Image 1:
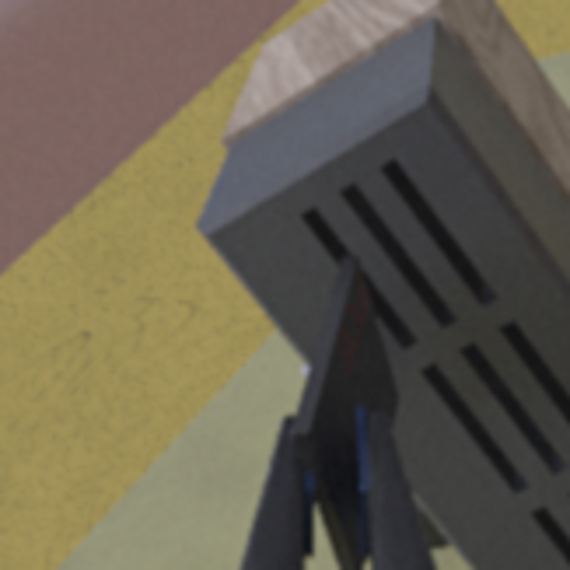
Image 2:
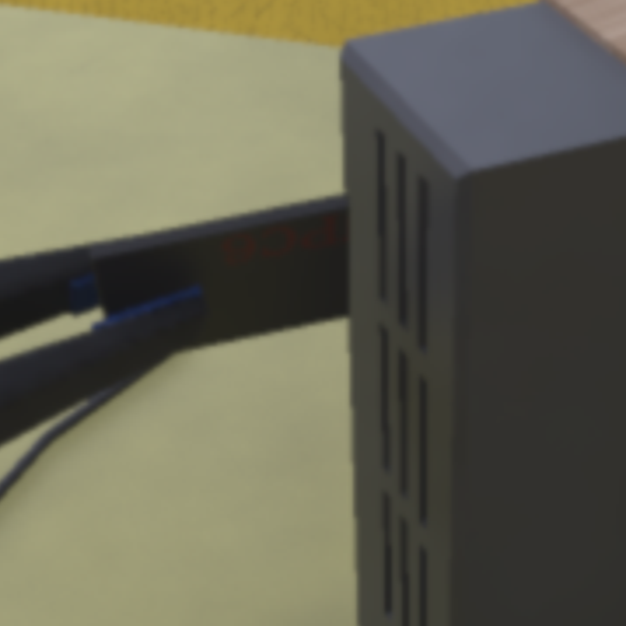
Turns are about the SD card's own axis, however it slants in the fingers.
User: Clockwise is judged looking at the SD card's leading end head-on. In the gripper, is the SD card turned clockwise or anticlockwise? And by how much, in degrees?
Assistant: 14 deg clockwise
